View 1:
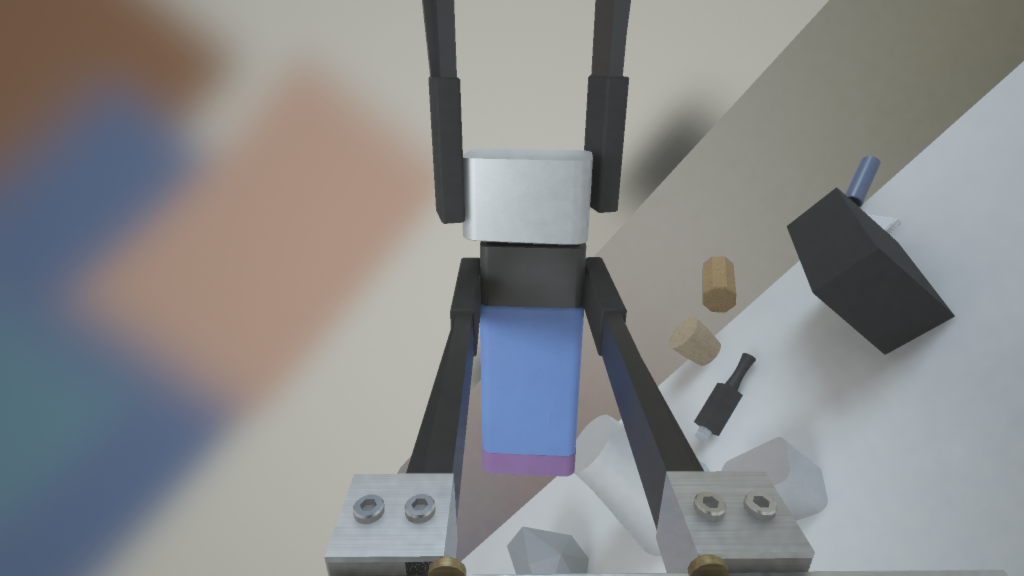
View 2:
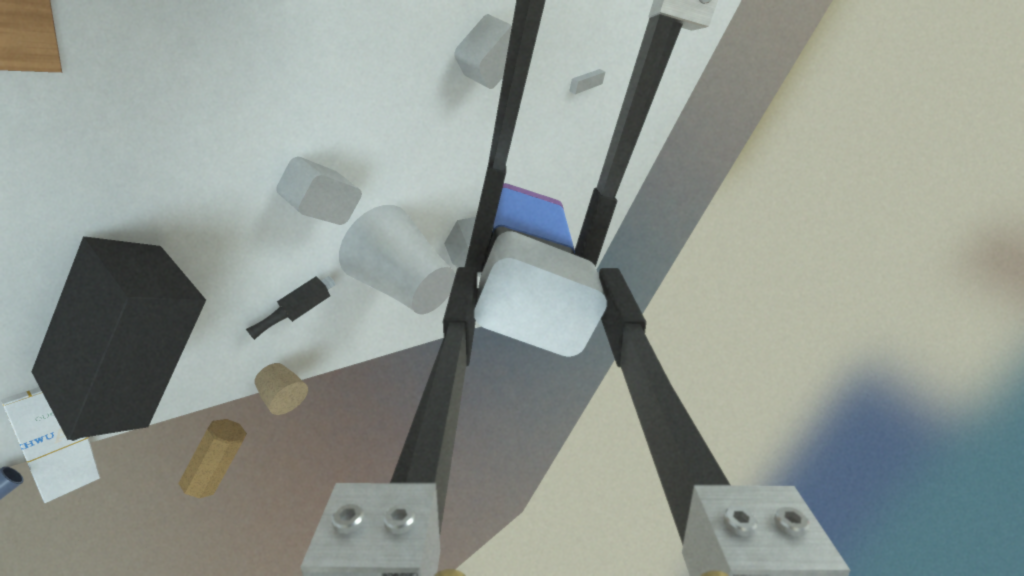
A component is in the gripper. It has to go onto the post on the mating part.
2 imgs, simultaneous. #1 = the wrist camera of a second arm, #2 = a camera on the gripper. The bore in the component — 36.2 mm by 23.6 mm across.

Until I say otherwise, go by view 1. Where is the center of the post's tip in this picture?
(533, 238)

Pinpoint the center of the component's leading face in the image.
(527, 231)

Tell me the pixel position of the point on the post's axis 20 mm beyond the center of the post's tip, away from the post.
(534, 178)

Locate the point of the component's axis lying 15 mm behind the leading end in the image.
(527, 185)

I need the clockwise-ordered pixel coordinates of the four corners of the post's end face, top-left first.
(485, 228), (582, 230), (587, 249), (478, 246)

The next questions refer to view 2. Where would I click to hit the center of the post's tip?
(528, 281)

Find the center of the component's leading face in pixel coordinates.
(537, 277)

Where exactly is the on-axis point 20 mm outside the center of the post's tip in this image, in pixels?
(529, 305)

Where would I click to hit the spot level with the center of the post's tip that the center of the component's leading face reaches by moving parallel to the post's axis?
(537, 274)

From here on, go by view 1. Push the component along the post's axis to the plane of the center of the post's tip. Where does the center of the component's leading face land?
(527, 241)

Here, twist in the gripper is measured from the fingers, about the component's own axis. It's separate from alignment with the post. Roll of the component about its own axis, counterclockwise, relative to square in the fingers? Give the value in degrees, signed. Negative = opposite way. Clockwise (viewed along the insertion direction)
-22

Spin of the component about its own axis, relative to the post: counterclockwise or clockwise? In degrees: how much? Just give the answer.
4 deg clockwise

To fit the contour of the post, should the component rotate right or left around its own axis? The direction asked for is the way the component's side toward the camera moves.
Right

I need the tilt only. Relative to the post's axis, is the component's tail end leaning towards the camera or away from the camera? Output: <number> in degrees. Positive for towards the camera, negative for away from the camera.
-1

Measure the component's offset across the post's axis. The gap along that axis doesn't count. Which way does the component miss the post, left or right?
left

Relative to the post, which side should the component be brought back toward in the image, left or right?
Right

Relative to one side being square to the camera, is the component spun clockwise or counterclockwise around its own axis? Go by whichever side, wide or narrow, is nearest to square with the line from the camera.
Clockwise

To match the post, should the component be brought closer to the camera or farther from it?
Farther

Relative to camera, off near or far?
Near
